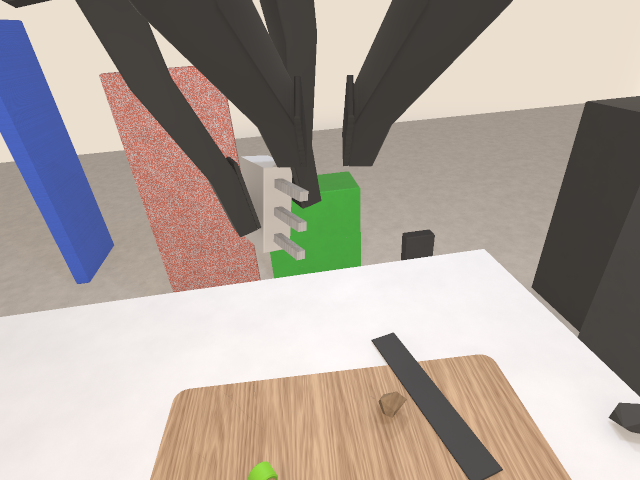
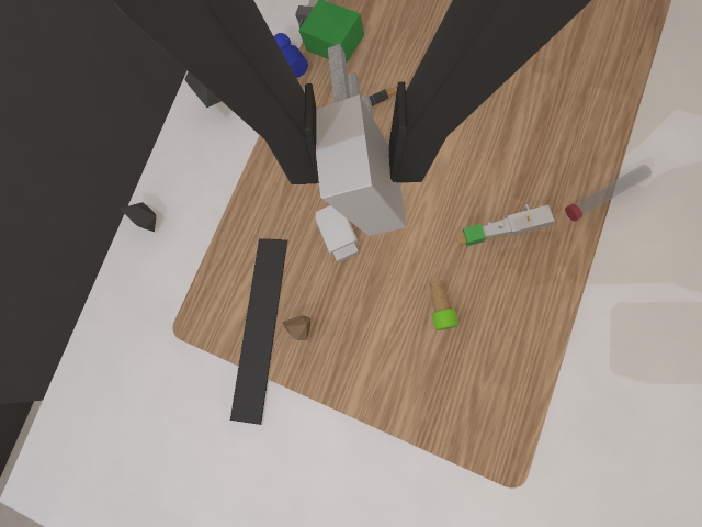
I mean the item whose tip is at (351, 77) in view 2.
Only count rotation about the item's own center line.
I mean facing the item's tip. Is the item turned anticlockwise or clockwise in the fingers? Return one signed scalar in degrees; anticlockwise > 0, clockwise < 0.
-19
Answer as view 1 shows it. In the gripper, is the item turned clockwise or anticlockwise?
Clockwise
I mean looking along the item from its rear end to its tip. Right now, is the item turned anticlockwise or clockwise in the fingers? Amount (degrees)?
19 degrees anticlockwise
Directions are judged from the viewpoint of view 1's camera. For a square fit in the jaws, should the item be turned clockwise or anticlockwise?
Anticlockwise
